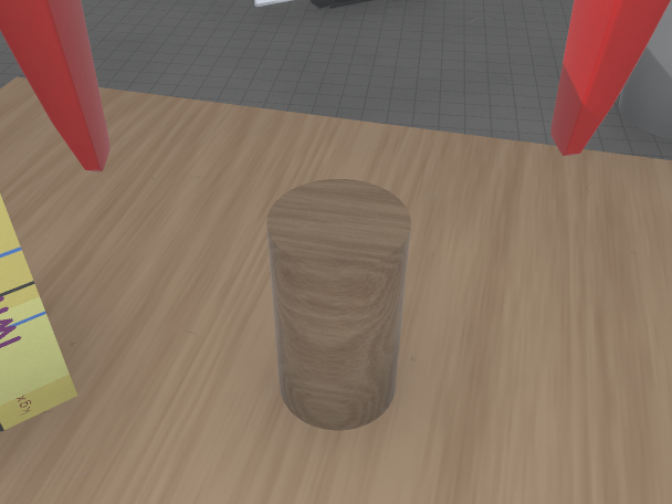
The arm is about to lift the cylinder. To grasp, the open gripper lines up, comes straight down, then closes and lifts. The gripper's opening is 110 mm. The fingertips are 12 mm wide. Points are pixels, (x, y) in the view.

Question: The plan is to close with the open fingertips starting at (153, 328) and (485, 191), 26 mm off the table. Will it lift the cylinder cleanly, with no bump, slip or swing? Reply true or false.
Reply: false
